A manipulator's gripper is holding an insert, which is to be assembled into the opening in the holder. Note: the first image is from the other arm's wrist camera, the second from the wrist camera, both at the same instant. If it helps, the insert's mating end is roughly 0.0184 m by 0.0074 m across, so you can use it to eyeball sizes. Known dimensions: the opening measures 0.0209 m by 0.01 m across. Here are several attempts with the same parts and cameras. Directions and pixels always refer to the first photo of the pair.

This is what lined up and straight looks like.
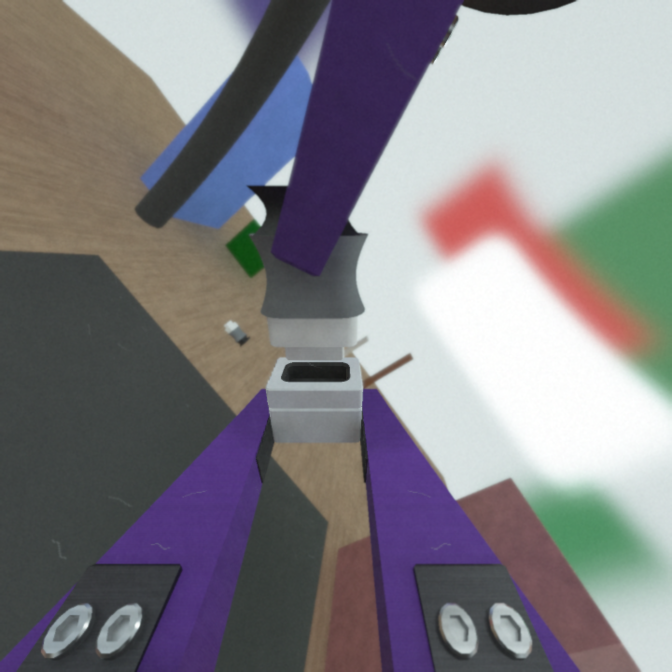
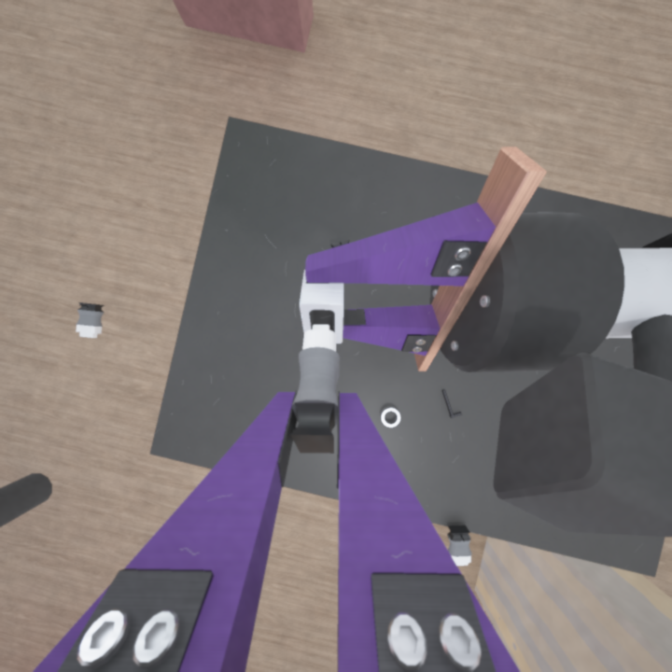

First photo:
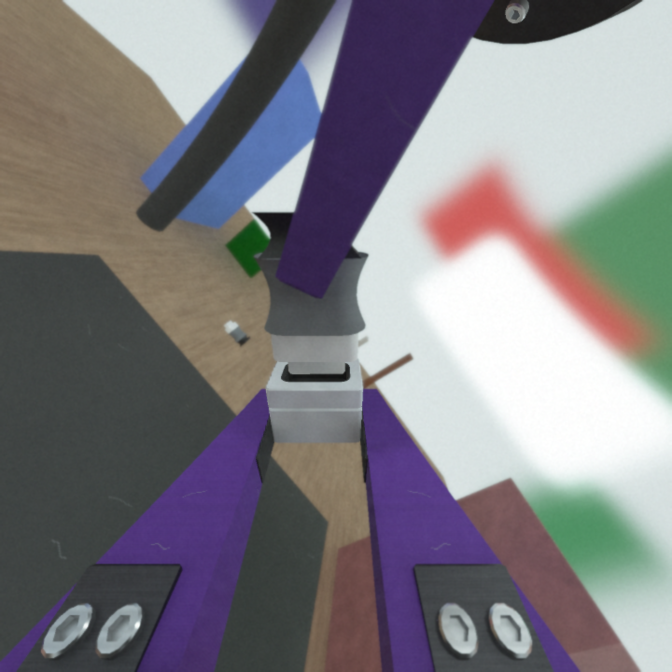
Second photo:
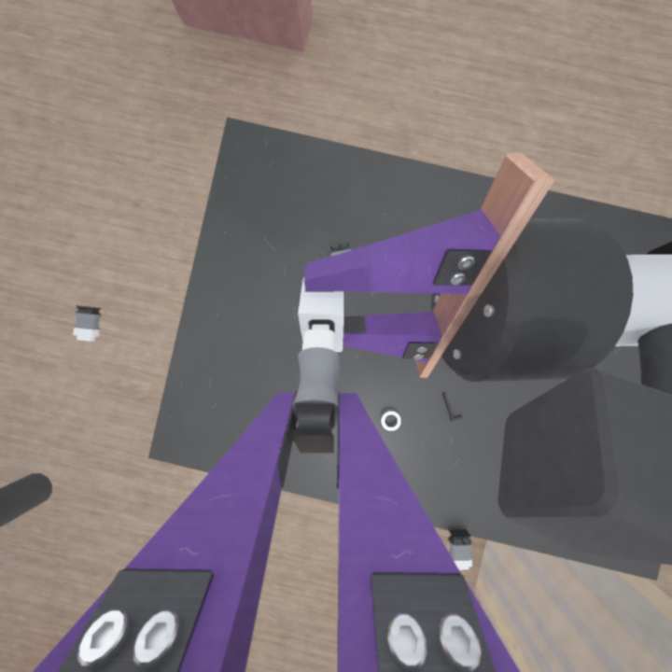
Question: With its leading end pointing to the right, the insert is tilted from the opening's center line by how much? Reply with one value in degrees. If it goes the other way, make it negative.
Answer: 0
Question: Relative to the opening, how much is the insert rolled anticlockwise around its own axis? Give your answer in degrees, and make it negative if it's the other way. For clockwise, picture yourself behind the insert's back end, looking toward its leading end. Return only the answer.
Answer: 0
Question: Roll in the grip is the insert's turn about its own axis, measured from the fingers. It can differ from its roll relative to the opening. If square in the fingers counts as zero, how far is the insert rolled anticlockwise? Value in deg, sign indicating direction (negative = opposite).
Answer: 0
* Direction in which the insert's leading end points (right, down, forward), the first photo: [0.00, 0.90, 0.44]
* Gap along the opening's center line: 1.3 mm

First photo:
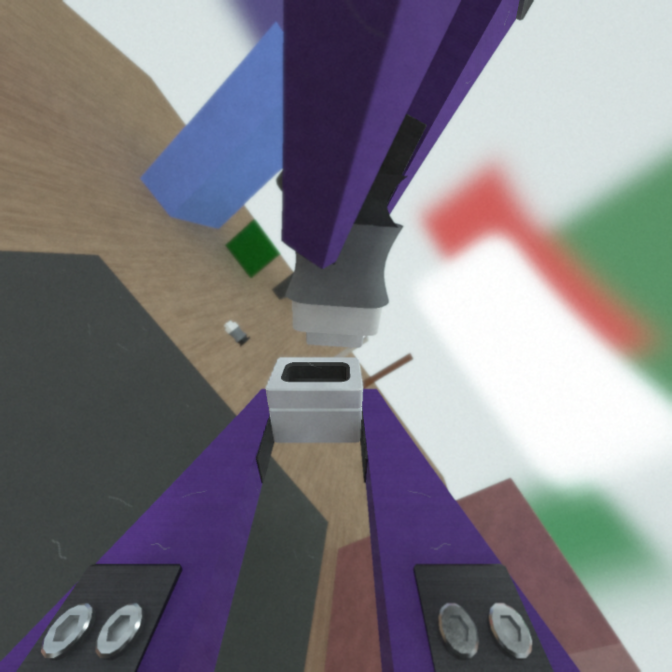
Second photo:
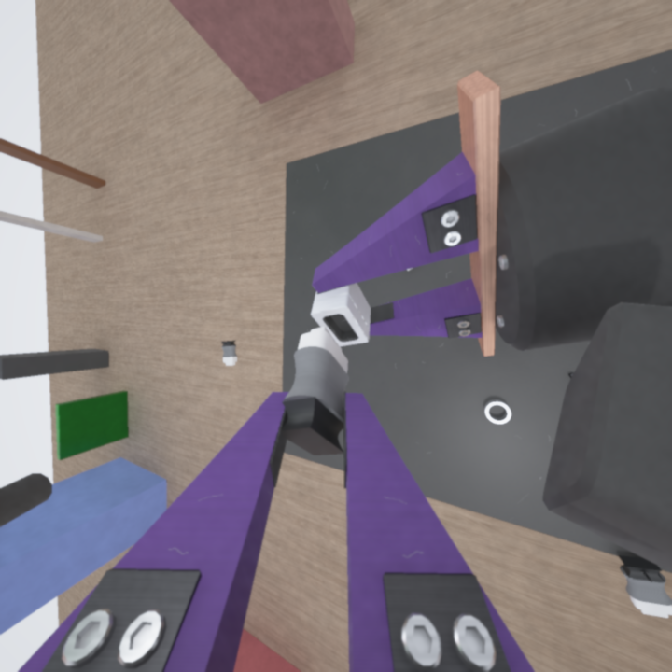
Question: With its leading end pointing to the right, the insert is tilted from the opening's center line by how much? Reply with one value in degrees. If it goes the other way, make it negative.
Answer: -4
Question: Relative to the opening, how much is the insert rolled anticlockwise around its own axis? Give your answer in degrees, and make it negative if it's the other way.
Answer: 0
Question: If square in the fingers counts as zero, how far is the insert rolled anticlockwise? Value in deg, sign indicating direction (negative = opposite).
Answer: 26
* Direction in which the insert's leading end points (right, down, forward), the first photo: [-0.08, 0.86, 0.50]
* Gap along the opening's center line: 10.0 mm

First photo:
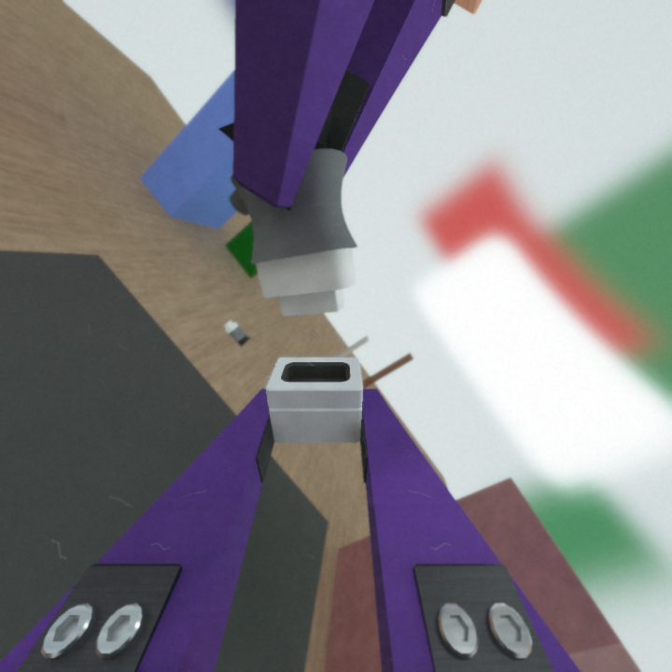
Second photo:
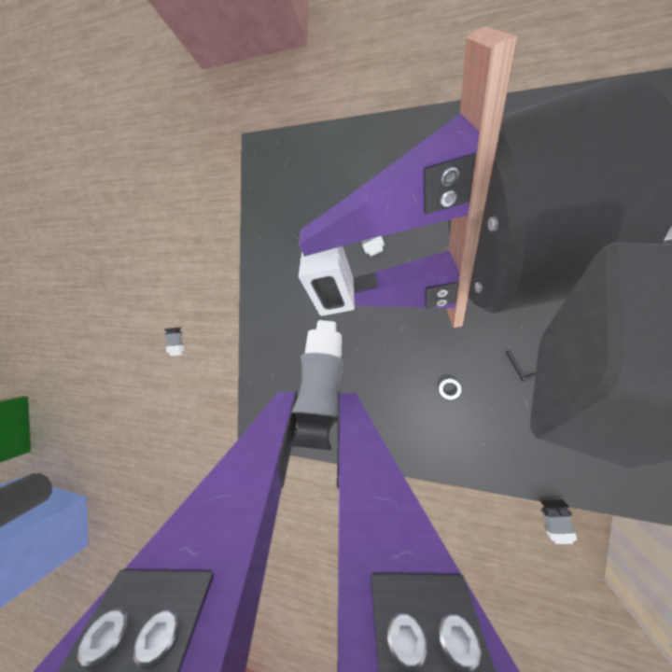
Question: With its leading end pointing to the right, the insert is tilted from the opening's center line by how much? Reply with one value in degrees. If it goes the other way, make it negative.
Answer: 8
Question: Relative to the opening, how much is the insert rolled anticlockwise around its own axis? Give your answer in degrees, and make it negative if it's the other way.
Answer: -17
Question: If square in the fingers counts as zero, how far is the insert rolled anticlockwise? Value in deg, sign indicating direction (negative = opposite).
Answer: 0
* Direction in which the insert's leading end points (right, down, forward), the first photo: [0.15, 0.94, 0.30]
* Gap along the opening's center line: 21.8 mm

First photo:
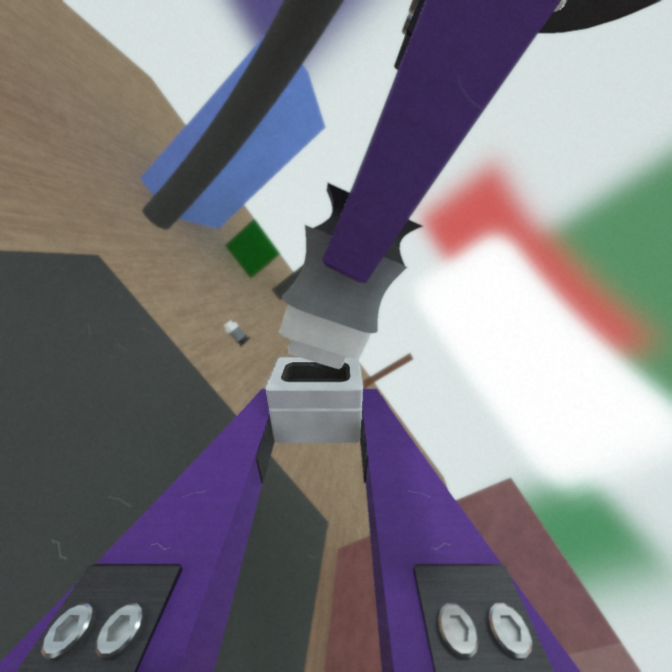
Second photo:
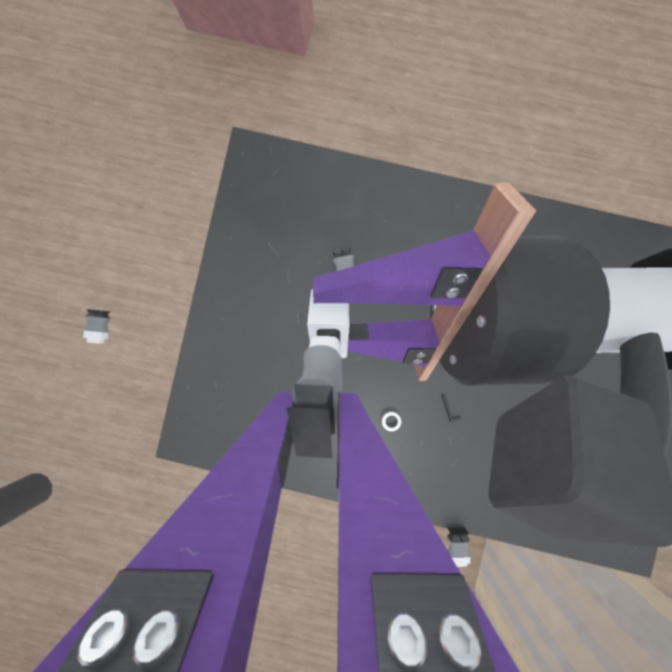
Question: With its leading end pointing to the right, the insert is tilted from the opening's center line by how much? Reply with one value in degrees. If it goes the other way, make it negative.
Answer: -21
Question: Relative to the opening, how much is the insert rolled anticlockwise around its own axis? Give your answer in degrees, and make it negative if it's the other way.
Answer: 3
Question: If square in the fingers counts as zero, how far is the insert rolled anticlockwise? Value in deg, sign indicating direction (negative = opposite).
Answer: 3
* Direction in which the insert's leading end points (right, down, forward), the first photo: [-0.36, 0.87, 0.34]
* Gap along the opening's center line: 5.7 mm
